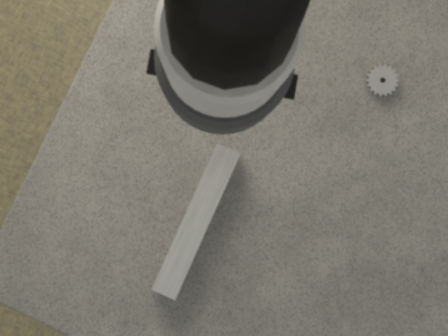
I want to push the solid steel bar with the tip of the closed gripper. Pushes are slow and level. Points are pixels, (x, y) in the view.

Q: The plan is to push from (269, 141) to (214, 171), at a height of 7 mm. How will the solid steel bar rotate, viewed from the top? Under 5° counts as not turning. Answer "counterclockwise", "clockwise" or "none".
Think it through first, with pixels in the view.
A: In the view, it goes mostly left.
The center of mass is at (196, 220).
The push's line passes above the center of mass.
Pushing left, above the center of mass, turns it counterclockwise.
Answer: counterclockwise
